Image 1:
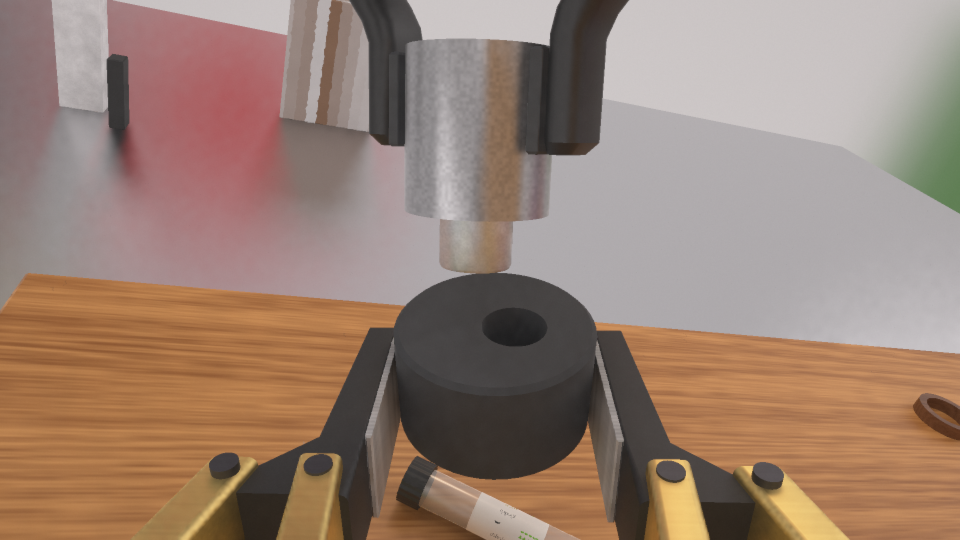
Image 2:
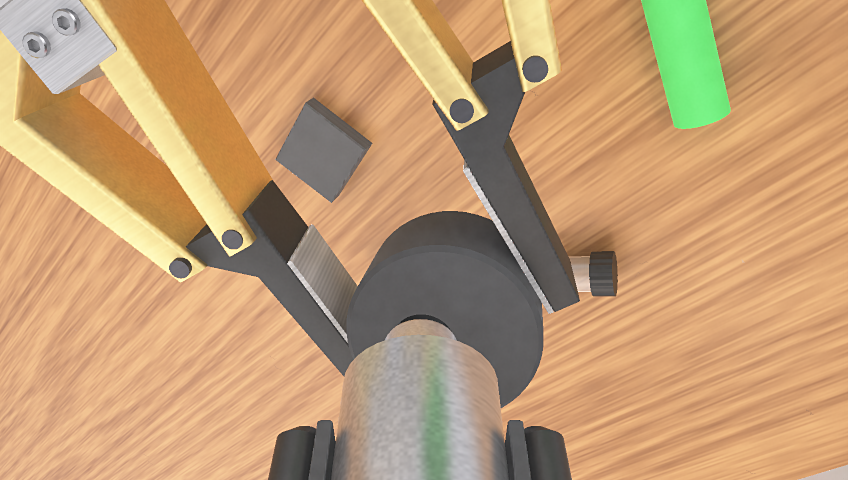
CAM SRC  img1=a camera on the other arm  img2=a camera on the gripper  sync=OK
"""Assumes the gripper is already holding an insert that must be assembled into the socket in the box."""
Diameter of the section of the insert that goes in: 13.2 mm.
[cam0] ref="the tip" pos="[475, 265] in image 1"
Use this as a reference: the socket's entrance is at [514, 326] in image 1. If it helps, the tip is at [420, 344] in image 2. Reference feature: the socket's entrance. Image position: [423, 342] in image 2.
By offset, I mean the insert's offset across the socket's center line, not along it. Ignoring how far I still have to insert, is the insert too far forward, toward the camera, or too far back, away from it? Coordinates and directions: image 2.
It's too far forward.

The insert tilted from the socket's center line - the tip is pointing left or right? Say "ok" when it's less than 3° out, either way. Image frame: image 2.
Left

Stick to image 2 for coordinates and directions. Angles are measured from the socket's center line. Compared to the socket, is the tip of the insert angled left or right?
Left.

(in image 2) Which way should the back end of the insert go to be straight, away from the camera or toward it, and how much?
Toward the camera, 14.6 degrees.

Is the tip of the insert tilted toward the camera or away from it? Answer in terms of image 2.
toward
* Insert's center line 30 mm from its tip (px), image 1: [480, 96]
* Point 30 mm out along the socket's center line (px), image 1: [518, 195]
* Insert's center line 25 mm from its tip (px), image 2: [420, 468]
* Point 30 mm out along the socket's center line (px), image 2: [397, 430]
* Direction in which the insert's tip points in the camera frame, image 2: [0.00, -0.61, 0.79]
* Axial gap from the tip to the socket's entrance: 19.8 mm
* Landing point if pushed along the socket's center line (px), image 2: [435, 296]
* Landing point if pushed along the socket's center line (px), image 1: [475, 351]
